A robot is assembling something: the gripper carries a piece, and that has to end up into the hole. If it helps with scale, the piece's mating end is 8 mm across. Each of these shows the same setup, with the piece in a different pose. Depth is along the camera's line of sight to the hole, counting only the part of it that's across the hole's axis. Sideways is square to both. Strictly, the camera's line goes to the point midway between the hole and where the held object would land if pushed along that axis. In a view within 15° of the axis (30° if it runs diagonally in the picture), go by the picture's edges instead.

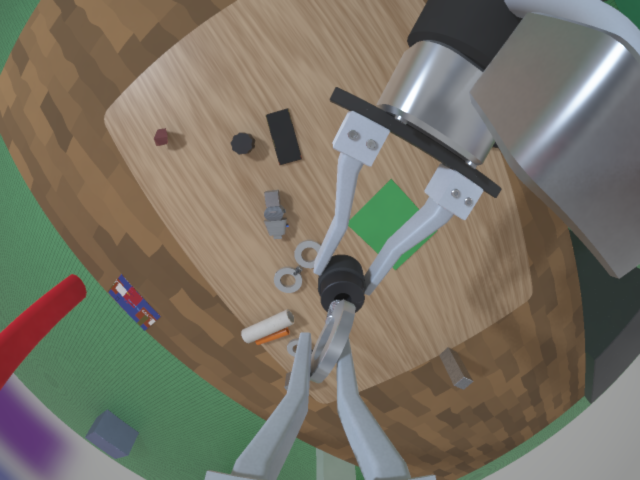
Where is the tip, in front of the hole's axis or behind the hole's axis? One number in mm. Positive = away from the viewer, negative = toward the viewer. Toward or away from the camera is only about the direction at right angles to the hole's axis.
0.5
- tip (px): (338, 306)
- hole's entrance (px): (342, 300)
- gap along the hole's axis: 4.2 mm

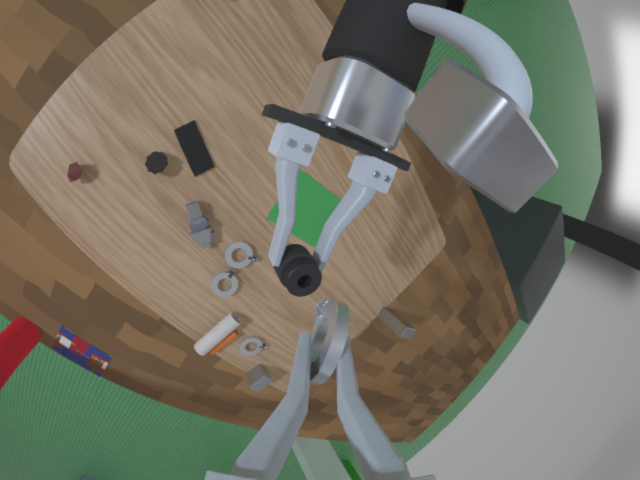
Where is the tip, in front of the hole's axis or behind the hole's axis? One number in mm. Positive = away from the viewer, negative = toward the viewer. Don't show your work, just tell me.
-5.1
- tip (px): (325, 305)
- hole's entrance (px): (304, 281)
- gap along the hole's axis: 29.2 mm

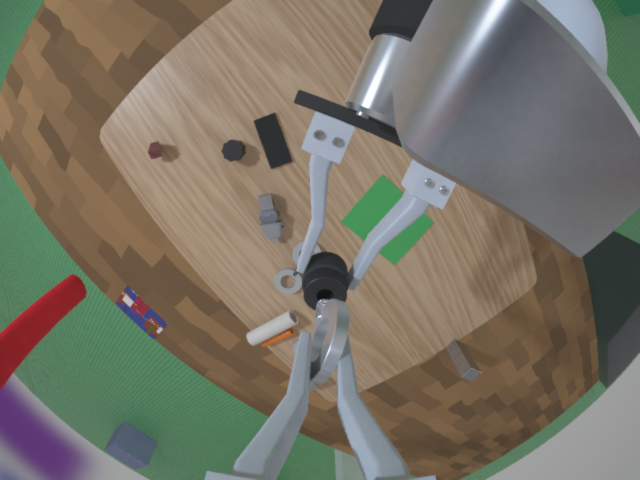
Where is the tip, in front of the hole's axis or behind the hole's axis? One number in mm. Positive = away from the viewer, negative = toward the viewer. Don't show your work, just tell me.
0.0
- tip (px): (325, 305)
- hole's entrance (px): (325, 296)
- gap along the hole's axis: 7.2 mm

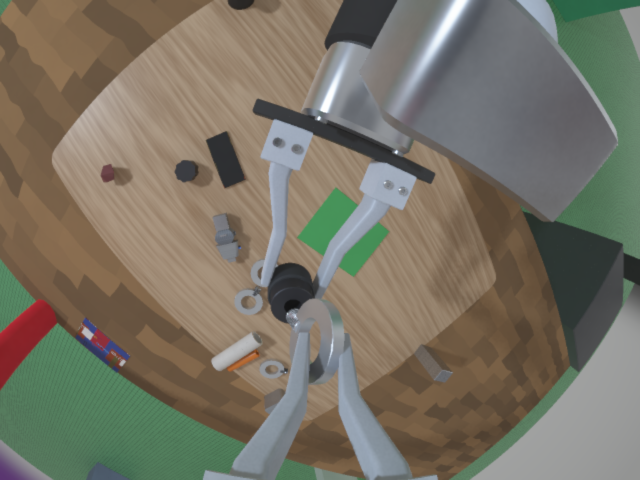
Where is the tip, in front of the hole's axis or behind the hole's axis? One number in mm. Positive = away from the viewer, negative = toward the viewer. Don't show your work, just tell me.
2.5
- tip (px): (293, 315)
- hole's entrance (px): (292, 306)
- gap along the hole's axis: 3.9 mm

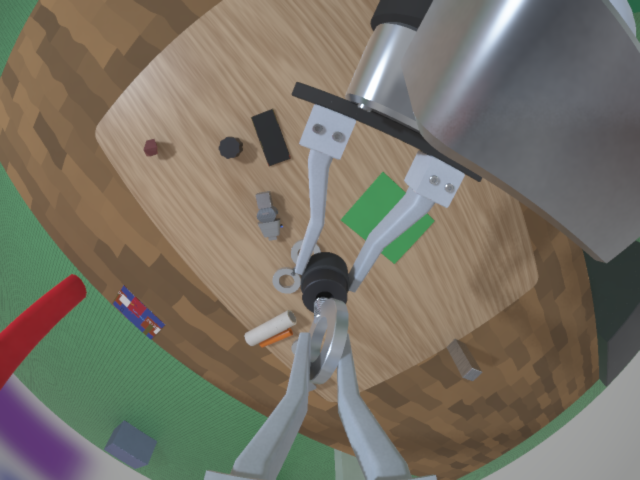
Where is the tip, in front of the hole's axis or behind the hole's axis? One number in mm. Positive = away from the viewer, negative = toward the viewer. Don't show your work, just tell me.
1.6
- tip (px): (322, 303)
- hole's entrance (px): (324, 298)
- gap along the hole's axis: 1.8 mm
